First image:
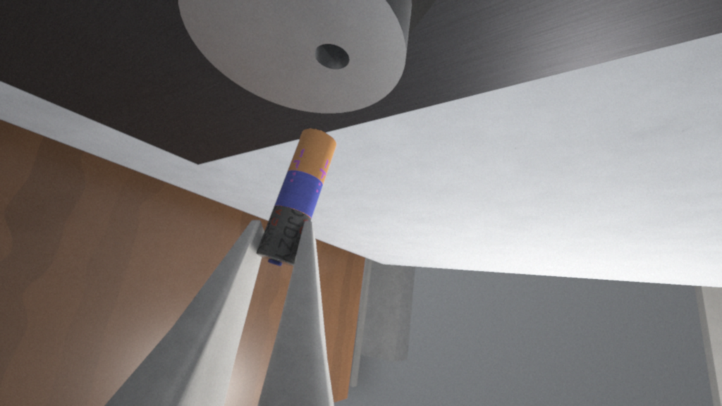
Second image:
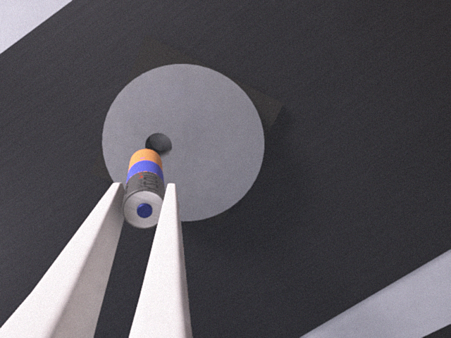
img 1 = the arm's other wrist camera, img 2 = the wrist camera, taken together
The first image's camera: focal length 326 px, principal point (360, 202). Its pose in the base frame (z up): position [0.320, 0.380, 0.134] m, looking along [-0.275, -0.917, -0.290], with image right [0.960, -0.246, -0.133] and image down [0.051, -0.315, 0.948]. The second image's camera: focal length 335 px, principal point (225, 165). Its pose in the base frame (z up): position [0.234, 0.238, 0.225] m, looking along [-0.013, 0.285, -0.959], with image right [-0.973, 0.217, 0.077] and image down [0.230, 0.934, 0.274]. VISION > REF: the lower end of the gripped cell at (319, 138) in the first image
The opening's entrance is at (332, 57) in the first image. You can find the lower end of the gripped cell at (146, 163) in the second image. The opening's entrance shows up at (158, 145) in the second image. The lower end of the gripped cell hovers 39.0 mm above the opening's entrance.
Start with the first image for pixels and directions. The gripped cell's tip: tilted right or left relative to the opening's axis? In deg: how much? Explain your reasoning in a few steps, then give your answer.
Tip at (319, 138)
50 mm back along its center line: (275, 260)
If it were straight, that would be at (295, 265)
The difference has a component of 20.3 px left
At about 2.91 px/mm, that's 20.3 / 2.91 = 7.0 mm
Its rear end leans asin(7.0 / 50) = 8° that way, so its tip points right
Final answer: 8 degrees right
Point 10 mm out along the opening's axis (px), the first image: (328, 76)
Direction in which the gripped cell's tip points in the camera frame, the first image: [0.27, -0.91, 0.31]
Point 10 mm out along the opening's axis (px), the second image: (156, 150)
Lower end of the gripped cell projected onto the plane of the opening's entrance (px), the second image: (156, 145)
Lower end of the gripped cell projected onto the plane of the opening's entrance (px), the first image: (334, 58)
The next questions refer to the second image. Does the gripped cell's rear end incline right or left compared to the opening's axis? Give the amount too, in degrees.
8 degrees right
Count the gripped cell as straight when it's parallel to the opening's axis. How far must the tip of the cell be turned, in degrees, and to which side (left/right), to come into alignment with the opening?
8 degrees, right
